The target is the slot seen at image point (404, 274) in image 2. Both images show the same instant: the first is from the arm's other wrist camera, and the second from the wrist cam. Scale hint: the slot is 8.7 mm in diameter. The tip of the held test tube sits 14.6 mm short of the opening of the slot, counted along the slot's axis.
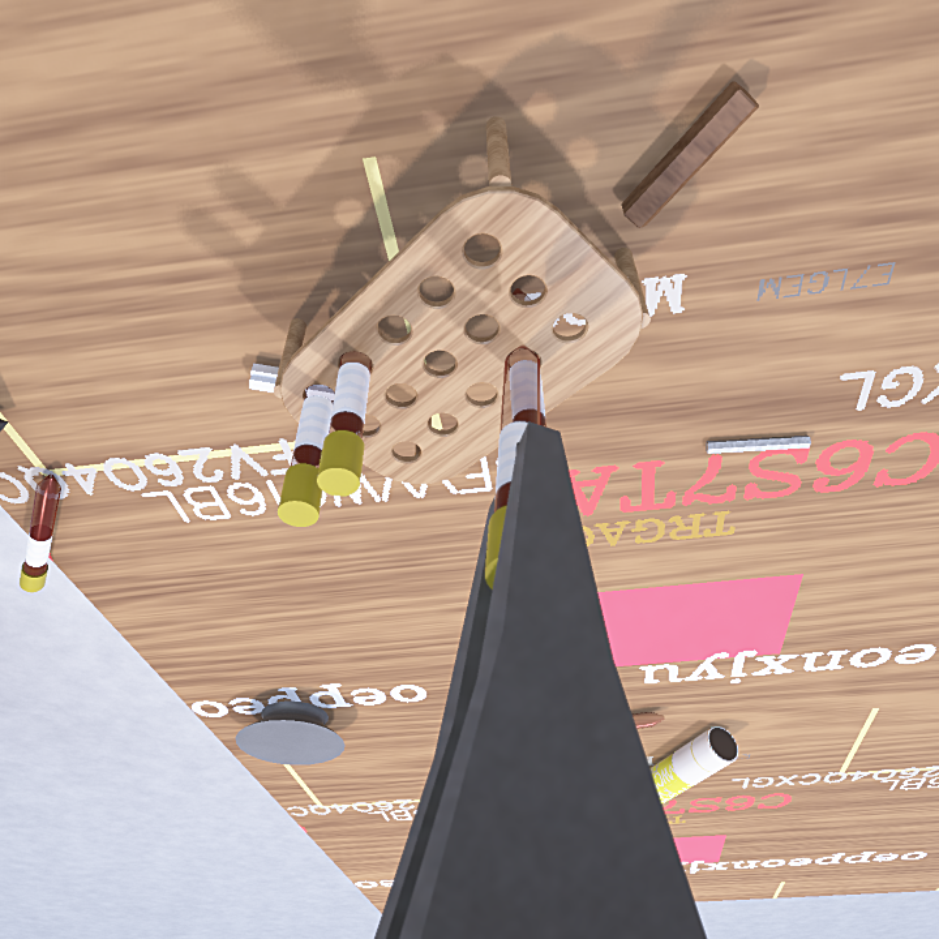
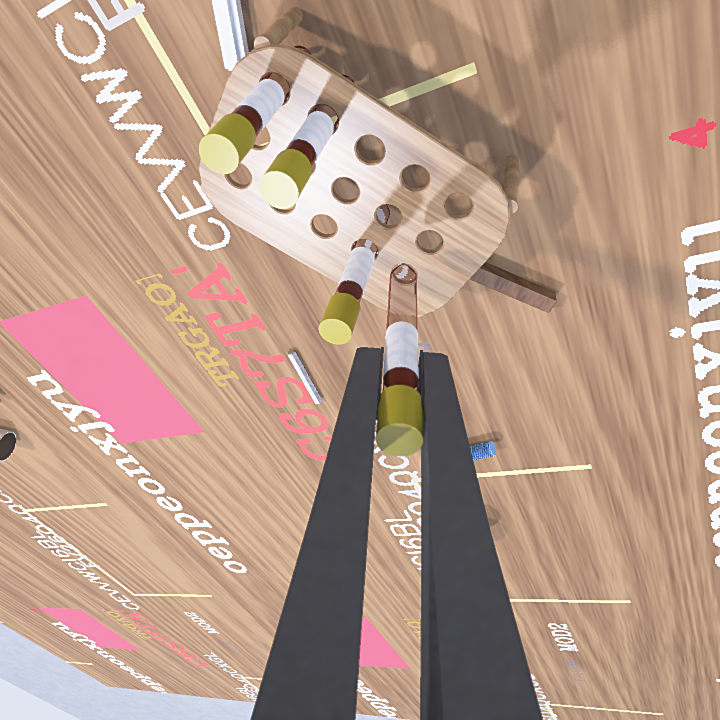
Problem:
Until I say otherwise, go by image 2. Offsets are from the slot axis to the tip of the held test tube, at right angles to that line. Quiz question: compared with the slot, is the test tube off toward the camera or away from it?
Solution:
Toward it
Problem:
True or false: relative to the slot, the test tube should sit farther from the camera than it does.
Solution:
True
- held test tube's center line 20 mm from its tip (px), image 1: (521, 393)
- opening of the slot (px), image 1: (569, 328)
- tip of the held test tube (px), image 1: (522, 348)
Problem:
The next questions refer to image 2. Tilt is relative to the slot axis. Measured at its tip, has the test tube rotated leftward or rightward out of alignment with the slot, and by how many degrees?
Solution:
Leftward, 7°
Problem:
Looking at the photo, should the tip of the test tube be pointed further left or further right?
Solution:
It should be pointed further right.
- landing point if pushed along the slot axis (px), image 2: (410, 240)
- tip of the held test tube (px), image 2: (403, 265)
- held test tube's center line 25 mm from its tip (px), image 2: (402, 309)
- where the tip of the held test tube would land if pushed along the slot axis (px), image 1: (519, 312)
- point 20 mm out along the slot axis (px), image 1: (578, 379)
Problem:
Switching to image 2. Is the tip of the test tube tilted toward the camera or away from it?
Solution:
away
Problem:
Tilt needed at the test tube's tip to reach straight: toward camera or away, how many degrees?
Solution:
Toward, 8°
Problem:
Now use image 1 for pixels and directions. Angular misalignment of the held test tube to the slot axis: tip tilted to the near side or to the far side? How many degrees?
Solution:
far side, 10 degrees
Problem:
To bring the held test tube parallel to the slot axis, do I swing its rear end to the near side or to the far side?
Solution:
far side
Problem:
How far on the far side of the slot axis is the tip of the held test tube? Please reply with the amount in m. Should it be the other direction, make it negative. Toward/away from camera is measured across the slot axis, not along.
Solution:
-0.0073
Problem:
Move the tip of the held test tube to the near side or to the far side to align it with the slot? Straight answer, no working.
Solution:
far side
